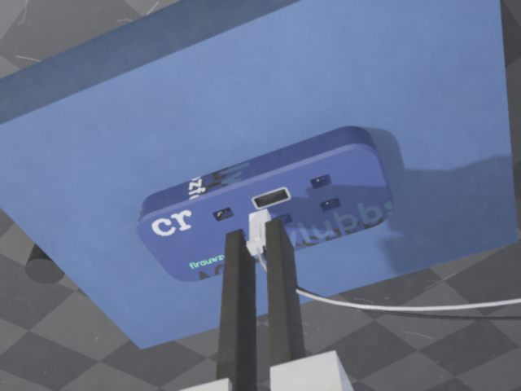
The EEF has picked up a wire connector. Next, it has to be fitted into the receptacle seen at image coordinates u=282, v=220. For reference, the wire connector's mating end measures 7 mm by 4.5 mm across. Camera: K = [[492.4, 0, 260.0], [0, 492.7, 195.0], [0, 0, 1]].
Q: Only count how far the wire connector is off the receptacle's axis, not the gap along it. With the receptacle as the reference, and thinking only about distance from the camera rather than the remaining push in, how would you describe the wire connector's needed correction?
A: Further from the camera
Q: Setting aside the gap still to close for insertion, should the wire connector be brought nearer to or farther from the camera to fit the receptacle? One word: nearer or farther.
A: farther
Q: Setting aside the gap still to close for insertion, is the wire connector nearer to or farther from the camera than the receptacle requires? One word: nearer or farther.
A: nearer
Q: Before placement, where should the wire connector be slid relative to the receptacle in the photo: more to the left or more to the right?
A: It should be slid more to the right.
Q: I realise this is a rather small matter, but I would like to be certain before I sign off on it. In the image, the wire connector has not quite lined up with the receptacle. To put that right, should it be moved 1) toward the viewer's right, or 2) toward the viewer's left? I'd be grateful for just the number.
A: 1
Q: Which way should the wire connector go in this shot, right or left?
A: It should go right.
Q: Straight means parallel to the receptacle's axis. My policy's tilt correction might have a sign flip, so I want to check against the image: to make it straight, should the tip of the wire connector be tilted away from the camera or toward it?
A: The tip should be tilted toward the camera.
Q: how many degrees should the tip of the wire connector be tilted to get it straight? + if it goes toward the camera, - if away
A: +5°
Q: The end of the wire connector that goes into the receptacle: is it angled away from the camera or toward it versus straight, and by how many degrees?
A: Away from the camera, 5°
